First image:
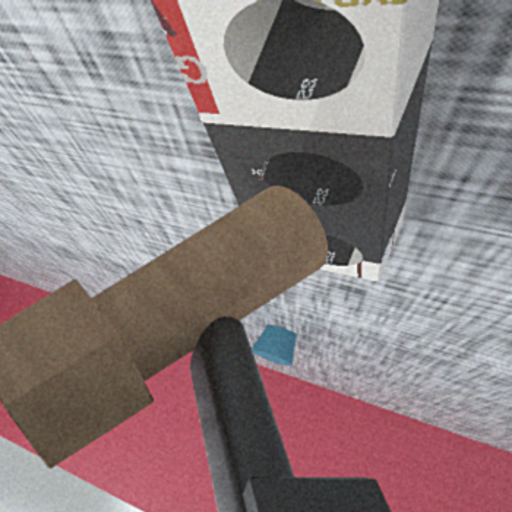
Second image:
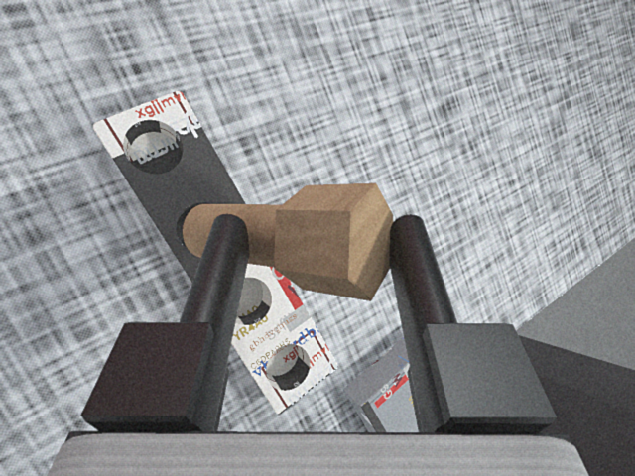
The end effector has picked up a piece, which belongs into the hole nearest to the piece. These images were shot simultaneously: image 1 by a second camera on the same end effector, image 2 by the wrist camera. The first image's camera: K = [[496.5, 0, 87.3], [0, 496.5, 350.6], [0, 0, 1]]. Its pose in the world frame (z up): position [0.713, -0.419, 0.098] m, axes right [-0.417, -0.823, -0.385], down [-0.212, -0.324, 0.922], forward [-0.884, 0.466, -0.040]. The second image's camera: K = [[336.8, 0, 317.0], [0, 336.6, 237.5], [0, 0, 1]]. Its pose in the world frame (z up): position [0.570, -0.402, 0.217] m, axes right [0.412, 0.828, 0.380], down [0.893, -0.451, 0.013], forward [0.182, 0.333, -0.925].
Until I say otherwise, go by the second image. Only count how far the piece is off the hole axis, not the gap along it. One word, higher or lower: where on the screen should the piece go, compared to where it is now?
higher
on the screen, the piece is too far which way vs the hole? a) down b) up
a
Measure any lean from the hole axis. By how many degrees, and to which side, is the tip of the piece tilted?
34.9° to the left
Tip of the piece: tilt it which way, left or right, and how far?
34.9° to the right
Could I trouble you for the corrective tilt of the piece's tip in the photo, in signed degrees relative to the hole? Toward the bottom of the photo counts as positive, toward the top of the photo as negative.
+2.9°
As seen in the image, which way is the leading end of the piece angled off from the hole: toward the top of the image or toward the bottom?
top
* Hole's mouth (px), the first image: (310, 180)
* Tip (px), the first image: (291, 230)
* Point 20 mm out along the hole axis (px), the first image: (284, 245)
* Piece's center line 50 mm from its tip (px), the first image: (140, 325)
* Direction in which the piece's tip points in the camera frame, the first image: [0.84, -0.53, 0.07]
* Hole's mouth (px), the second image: (203, 228)
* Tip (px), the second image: (206, 231)
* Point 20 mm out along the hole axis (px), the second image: (206, 227)
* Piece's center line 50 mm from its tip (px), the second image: (285, 236)
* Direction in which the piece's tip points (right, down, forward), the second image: [-0.84, -0.06, 0.54]
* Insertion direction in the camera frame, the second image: [-0.38, -0.01, 0.93]
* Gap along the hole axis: 15.9 mm
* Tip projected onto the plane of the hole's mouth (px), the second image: (203, 231)
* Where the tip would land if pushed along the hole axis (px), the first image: (312, 178)
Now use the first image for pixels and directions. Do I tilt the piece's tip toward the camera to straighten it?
Yes.
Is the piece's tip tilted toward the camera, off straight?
No.
